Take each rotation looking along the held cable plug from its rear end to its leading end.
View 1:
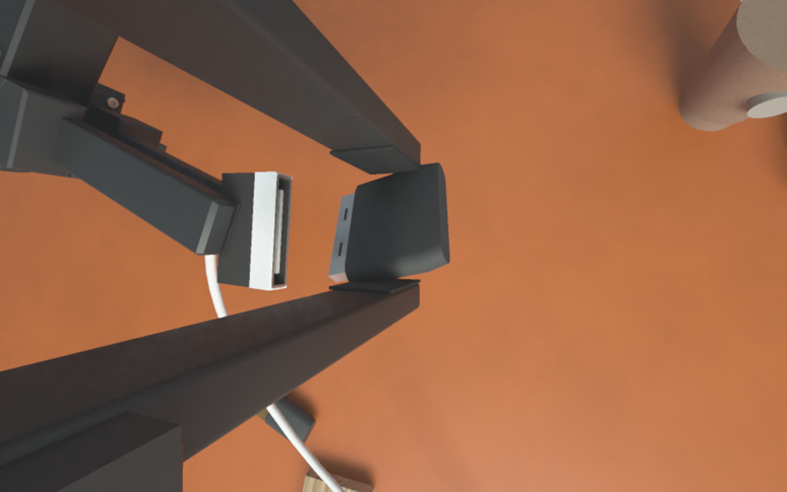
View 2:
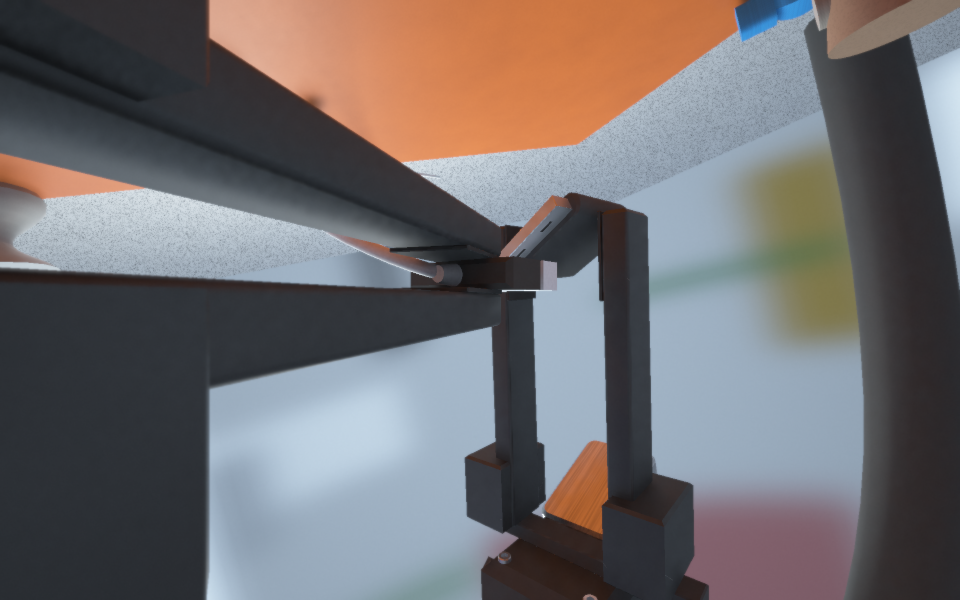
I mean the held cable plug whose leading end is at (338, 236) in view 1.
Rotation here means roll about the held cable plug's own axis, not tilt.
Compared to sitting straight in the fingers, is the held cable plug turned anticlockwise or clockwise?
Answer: clockwise
